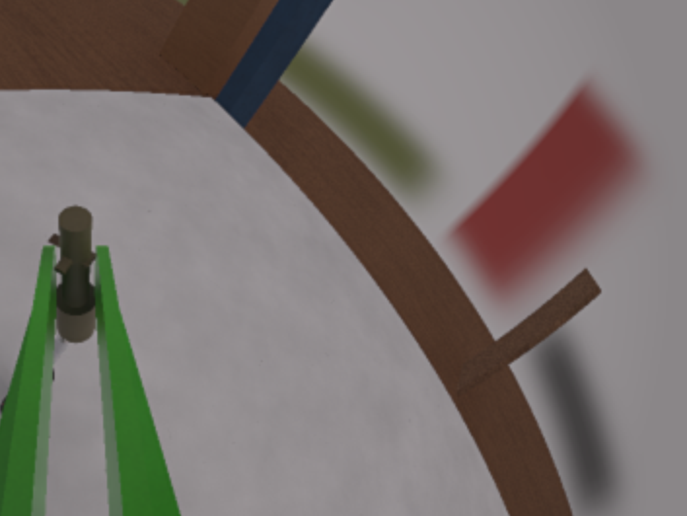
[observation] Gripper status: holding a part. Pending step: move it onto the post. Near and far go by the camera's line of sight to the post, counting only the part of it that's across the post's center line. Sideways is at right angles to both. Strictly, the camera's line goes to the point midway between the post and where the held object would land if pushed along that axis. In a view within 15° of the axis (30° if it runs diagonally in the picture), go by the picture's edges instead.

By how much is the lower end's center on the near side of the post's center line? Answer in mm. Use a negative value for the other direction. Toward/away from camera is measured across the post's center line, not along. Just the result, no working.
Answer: 3
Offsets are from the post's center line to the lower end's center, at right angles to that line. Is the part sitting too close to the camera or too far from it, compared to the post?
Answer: Too close
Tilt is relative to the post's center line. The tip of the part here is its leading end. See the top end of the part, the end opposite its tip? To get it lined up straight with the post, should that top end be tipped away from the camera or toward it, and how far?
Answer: Away from the camera, 15 degrees.
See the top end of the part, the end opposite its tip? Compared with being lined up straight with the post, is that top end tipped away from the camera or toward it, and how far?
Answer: Toward the camera, 15 degrees.
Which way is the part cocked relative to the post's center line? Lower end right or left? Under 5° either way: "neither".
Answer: Right
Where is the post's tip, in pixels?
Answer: [65, 336]
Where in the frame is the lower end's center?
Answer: [75, 325]
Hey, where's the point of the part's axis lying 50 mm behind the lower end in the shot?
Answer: [75, 231]
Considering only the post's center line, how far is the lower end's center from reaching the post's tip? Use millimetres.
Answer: 12 mm
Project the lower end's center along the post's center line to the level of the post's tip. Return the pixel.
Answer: [64, 342]
